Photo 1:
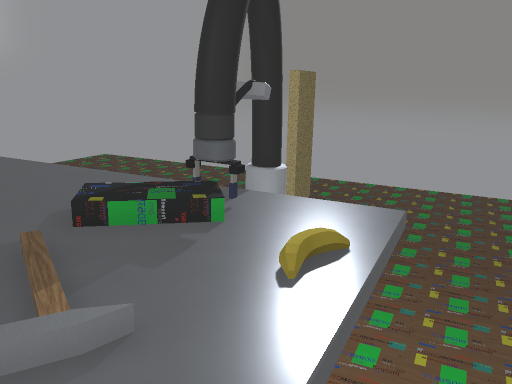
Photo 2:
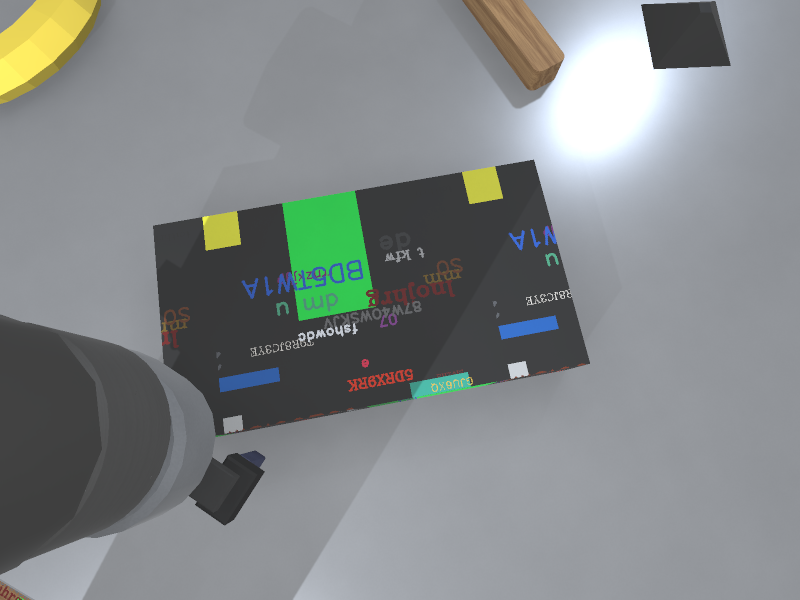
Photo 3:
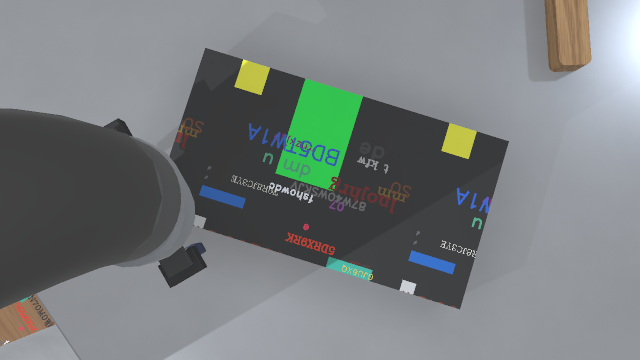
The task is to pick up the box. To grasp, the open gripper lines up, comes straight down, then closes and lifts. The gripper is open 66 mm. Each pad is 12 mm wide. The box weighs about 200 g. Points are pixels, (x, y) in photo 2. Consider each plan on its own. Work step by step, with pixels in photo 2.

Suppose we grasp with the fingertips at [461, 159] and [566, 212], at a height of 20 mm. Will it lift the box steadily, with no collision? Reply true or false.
Way in: clear.
The fingers overlap it by 16 mm from their tips.
They meet a corner or a slope.
That's too steep for friction to hold.
Answer: false

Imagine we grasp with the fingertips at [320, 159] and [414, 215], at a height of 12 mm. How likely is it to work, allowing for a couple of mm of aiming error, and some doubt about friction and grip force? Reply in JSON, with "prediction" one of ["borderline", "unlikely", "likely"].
Way in: a finger hits the box at [410, 207].
Answer: {"prediction": "unlikely"}
